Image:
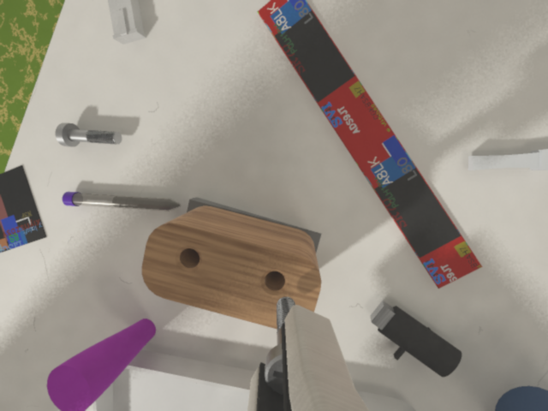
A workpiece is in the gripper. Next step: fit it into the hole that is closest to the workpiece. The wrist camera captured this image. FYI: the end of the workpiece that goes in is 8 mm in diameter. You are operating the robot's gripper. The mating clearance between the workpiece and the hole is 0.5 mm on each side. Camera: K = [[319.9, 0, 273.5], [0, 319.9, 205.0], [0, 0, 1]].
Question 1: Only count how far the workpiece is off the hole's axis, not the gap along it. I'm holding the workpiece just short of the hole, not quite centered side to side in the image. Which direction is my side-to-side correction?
Leftward.

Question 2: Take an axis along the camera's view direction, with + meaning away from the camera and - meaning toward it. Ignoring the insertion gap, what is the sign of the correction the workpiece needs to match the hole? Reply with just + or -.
-

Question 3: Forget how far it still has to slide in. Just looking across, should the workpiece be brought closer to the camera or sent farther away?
closer

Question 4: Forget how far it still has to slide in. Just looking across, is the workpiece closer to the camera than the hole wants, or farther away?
farther away
